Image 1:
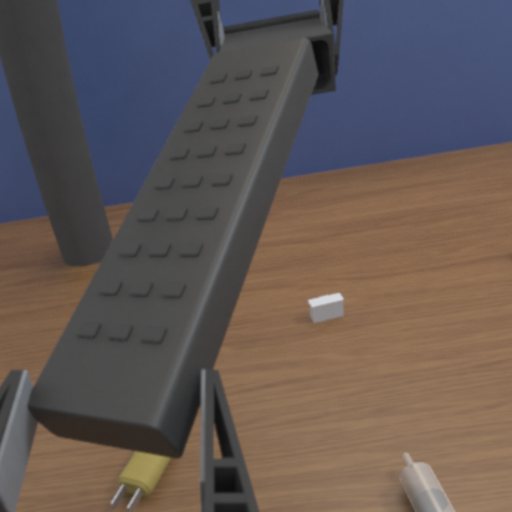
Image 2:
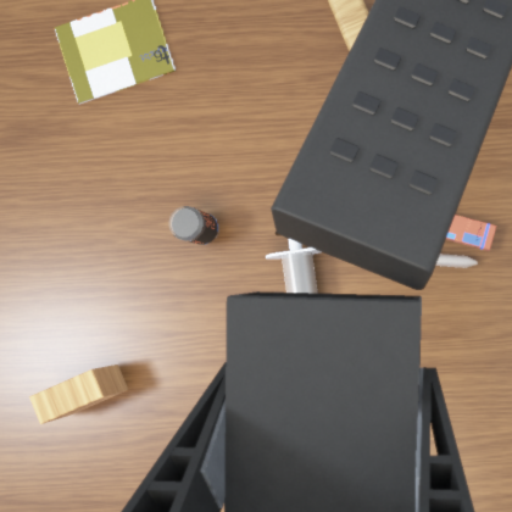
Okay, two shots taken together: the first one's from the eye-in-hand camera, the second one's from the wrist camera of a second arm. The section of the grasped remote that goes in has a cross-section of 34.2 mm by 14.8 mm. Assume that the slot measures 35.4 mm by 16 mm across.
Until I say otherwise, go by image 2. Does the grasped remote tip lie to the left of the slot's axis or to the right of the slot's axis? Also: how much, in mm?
3.7 mm right
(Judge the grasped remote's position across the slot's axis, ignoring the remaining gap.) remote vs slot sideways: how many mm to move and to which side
3.7 mm, left
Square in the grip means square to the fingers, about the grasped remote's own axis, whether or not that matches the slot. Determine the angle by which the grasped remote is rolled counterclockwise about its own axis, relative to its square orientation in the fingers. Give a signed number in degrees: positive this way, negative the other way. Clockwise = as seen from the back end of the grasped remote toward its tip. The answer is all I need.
+21
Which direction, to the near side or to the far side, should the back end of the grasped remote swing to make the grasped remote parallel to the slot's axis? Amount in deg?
19 degrees to the near side
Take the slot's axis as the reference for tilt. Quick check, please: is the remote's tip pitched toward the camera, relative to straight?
Yes
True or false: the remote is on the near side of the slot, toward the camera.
True
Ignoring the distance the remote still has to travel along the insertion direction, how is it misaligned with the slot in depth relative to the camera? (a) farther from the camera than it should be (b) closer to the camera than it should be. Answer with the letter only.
b
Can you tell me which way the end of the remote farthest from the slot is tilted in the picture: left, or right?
Right
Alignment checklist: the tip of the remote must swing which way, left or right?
right
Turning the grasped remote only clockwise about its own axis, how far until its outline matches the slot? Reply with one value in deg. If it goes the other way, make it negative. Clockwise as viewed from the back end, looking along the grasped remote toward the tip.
+6
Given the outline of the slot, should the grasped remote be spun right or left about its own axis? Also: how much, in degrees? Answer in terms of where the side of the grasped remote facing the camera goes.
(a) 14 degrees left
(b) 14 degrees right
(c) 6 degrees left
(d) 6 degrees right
c
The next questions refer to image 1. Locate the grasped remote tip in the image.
[264, 65]
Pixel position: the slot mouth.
[278, 72]
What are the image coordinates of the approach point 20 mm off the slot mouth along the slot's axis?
[280, 83]
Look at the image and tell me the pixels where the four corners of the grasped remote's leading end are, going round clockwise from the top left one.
[210, 53], [309, 36], [319, 78], [225, 91]
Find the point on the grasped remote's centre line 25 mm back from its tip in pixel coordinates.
[243, 112]
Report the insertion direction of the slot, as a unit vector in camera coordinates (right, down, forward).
[0.06, -0.51, 0.86]
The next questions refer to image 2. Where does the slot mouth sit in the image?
[331, 295]
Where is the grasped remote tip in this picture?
[350, 252]
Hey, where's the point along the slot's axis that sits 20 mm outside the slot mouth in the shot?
[333, 201]
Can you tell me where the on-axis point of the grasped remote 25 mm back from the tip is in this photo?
[393, 153]
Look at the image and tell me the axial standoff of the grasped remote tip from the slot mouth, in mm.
9.2
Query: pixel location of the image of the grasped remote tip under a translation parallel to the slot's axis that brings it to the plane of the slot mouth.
[349, 297]
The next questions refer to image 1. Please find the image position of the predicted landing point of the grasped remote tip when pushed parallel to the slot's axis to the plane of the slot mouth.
[264, 61]
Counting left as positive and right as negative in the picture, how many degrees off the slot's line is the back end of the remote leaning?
15°
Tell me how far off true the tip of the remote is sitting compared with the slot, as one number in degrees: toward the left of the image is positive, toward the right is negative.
-15°
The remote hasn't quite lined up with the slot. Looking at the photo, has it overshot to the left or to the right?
It has overshot to the left.
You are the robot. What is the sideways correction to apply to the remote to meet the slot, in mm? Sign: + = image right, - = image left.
+5.1 mm
